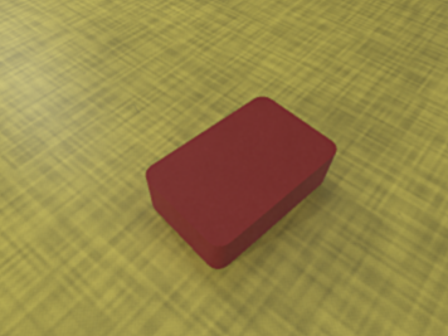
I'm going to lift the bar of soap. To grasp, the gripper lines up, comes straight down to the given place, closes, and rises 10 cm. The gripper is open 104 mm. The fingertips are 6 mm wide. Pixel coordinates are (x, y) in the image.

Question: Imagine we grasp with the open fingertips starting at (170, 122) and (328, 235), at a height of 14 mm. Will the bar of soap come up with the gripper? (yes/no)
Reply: yes
